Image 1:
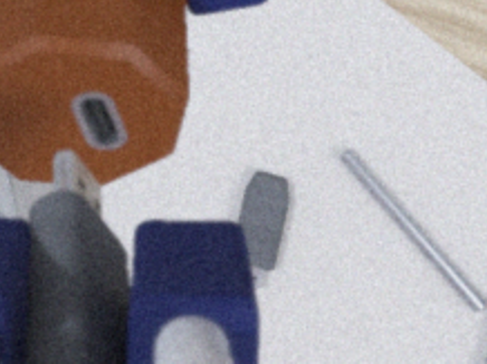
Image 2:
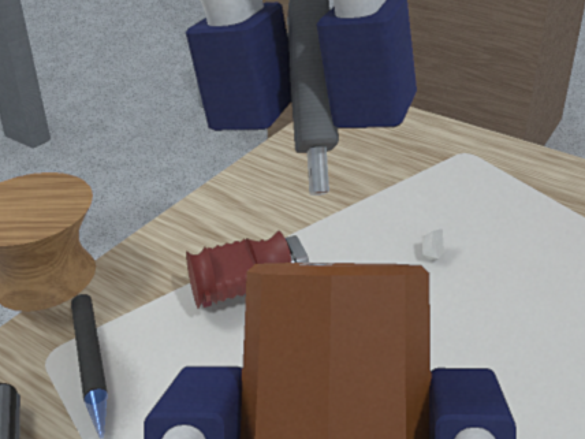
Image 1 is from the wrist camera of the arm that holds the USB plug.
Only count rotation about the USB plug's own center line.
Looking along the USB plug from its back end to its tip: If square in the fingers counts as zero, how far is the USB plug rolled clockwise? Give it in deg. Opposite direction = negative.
-25
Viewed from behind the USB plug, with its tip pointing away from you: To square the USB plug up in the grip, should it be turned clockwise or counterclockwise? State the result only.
Clockwise
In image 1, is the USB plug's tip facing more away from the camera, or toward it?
Away
